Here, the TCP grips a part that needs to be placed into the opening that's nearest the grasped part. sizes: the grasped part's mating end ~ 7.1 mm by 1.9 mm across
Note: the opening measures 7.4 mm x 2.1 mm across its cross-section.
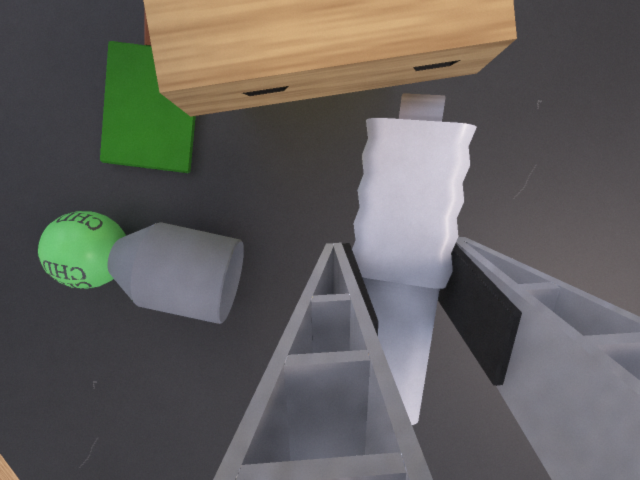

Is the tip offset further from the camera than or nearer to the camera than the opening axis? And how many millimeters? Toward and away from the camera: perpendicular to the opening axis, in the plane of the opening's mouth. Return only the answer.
further, 4.9 mm
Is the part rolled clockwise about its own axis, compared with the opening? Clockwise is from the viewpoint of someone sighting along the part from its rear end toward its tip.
no
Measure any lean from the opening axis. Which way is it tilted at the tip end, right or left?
right
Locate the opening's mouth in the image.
(435, 66)
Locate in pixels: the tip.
(423, 95)
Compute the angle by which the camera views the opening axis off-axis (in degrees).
72.9°
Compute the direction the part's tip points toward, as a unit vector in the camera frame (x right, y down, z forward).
[0.10, -0.98, -0.16]
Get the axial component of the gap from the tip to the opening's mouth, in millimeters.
2.8 mm
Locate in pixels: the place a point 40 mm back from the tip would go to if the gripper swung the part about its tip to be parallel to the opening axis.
(450, 324)
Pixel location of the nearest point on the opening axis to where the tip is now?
(437, 84)
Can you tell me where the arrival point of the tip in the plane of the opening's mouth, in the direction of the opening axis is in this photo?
(421, 79)
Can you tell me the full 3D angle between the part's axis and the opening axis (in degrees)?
14.8°
